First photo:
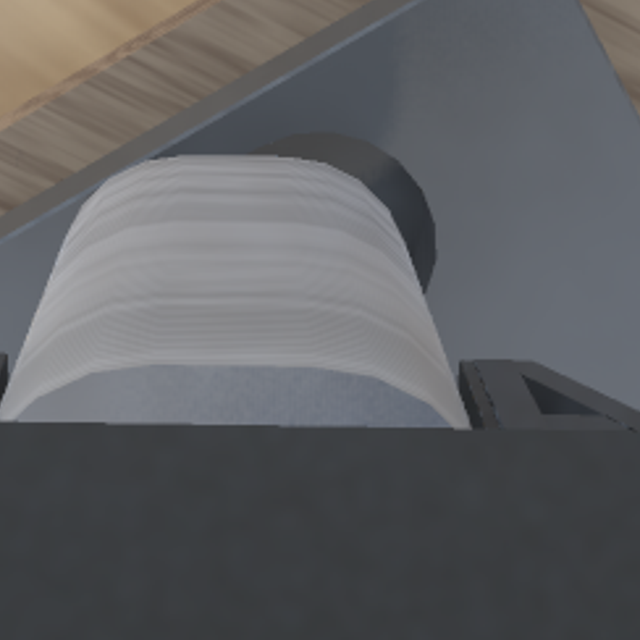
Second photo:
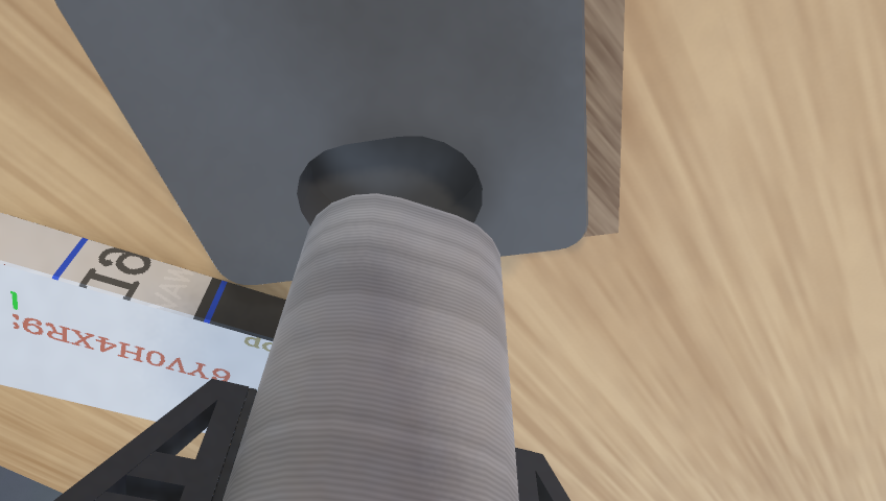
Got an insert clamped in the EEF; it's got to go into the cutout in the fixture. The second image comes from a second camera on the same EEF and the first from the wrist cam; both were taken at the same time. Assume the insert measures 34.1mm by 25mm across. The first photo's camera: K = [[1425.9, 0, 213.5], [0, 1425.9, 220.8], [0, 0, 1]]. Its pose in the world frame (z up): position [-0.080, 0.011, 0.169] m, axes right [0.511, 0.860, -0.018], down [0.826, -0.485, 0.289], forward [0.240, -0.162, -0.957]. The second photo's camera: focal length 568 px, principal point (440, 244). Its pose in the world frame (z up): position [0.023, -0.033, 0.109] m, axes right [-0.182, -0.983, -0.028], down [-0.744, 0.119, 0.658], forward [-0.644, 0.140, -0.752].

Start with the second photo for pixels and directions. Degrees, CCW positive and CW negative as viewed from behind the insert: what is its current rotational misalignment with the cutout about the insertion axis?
-31°
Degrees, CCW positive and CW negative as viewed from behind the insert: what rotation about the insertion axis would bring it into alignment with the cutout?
31°
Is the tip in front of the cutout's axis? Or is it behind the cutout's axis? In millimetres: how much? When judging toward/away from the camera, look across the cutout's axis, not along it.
behind, 4 mm
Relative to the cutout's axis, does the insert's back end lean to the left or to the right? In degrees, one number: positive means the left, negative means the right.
0
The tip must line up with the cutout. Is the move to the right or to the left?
left
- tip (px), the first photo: (234, 280)
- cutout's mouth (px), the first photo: (279, 269)
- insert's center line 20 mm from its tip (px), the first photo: (233, 358)
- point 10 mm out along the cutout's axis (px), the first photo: (281, 301)
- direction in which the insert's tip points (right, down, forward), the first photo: [0.02, -0.29, 0.96]
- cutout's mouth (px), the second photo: (389, 199)
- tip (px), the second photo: (404, 259)
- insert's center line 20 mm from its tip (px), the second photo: (394, 352)
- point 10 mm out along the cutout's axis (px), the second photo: (384, 234)
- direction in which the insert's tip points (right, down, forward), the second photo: [0.03, -0.66, 0.75]
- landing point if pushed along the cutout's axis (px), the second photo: (409, 218)
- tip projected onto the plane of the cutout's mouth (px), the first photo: (234, 243)
